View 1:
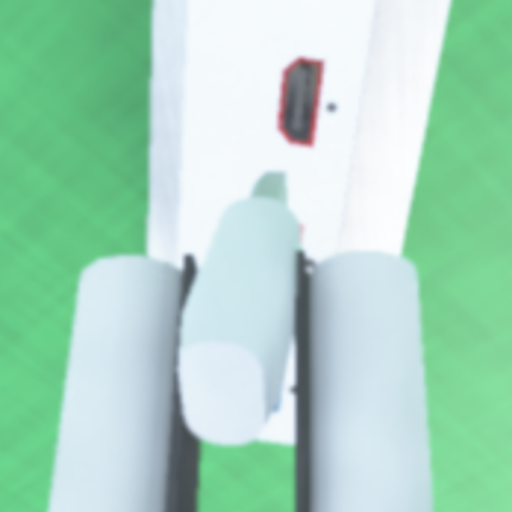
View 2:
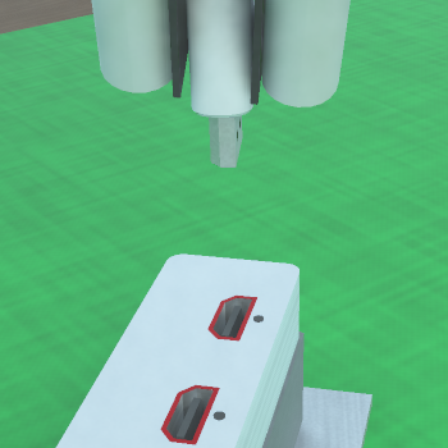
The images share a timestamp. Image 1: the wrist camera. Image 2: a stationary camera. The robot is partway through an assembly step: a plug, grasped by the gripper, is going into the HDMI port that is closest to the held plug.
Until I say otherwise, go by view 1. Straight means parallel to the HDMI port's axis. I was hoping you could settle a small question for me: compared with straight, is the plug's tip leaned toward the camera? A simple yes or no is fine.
No

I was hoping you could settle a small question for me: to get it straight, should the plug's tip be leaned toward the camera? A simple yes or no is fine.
Yes

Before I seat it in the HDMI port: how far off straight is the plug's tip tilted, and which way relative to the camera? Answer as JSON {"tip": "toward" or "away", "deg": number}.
{"tip": "away", "deg": 2}

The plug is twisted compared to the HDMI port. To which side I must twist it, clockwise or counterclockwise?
Clockwise

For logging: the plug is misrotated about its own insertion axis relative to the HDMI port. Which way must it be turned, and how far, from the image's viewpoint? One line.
clockwise 8 degrees
